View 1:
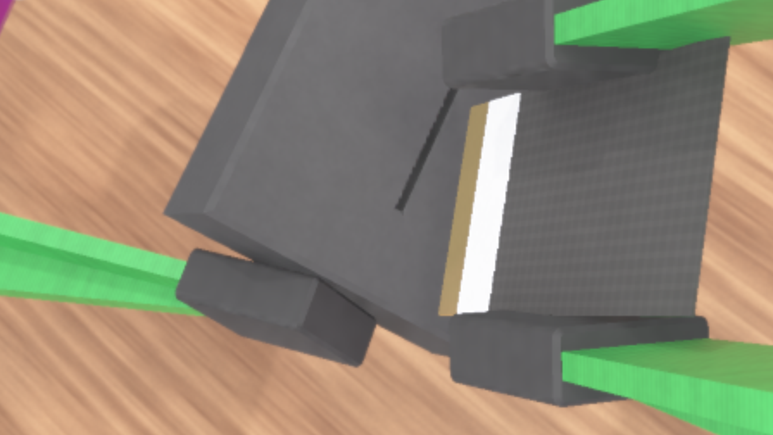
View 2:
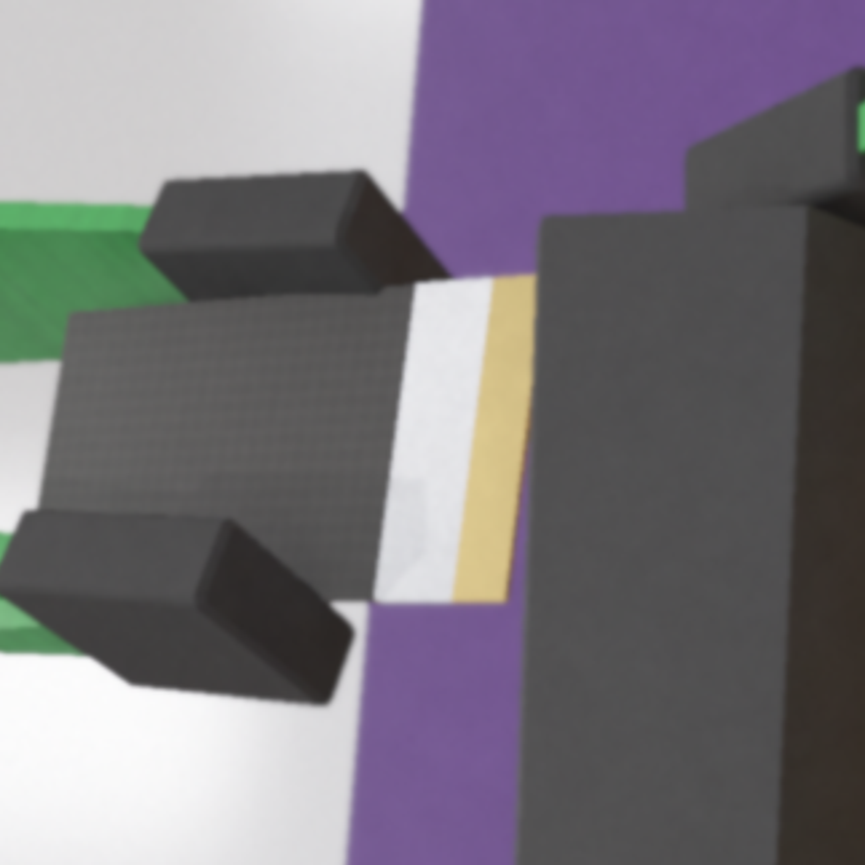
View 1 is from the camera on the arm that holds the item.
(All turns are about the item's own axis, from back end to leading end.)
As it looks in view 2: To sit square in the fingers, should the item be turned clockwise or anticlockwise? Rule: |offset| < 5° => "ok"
Clockwise

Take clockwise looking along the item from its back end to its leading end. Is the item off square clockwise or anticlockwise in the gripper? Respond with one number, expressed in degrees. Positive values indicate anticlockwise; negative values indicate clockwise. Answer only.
-14

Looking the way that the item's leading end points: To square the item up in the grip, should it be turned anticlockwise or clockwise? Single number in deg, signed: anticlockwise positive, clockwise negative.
14
